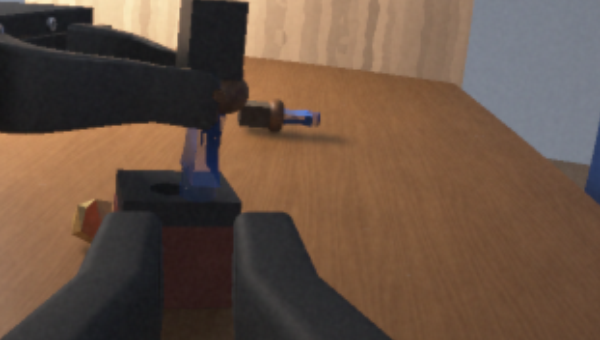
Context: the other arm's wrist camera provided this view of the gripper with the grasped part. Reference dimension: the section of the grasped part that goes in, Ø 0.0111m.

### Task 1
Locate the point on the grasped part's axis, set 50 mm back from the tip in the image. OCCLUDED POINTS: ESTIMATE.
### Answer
(210, 38)
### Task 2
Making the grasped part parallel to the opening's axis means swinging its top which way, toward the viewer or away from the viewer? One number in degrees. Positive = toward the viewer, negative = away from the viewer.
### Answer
0
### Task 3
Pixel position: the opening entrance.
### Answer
(168, 188)
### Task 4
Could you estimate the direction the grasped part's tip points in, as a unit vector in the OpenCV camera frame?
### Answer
[-0.08, 0.95, 0.31]
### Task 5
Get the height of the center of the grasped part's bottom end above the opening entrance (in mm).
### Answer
5.4 mm
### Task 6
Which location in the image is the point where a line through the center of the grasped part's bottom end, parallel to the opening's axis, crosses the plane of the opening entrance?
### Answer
(196, 212)
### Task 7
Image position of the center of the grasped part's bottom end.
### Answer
(197, 196)
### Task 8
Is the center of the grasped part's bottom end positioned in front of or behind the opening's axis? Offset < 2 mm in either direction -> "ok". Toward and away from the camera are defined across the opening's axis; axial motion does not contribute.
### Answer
in front
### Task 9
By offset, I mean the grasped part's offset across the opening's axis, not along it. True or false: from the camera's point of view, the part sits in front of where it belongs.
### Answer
True
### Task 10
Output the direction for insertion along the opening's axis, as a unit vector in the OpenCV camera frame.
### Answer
[-0.08, 0.95, 0.31]
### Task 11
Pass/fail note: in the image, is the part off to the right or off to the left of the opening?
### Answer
Off to the right
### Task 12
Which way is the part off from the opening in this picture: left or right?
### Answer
right
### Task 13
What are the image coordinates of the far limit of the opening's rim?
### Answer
(169, 183)
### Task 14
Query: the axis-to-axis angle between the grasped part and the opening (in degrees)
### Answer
0 degrees
